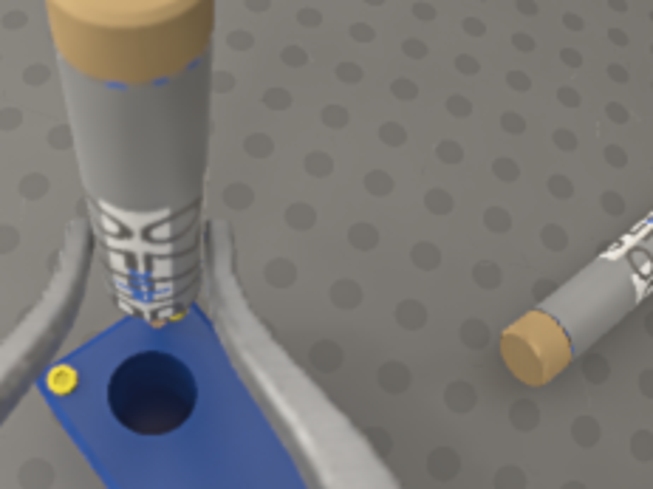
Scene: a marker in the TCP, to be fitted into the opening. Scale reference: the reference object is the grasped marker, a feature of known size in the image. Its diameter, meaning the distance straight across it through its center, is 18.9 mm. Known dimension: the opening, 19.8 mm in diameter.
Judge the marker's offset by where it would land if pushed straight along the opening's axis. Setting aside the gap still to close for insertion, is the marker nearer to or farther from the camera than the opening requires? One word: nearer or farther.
farther
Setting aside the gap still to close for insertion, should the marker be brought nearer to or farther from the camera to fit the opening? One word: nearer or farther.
nearer
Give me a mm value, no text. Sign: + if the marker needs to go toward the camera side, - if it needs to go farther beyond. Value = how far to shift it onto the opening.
15.4
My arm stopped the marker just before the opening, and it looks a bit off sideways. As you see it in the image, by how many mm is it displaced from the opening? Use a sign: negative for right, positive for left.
-2.9 mm
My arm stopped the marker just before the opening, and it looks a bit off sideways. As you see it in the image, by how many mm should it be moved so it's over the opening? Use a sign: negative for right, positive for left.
+2.9 mm
